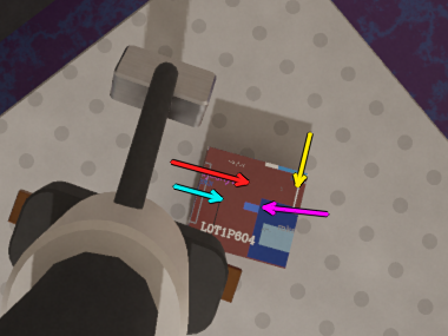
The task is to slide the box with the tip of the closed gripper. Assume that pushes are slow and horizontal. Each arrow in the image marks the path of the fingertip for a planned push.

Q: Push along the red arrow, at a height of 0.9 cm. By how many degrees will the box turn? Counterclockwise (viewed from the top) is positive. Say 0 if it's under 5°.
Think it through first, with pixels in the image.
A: The push goes from (172, 162) to (246, 182).
In the image, it goes mostly right.
The center of mass is at (245, 205).
The push's line passes above the center of mass.
Pushing right, above the center of mass, turns it clockwise.
Answer: -24
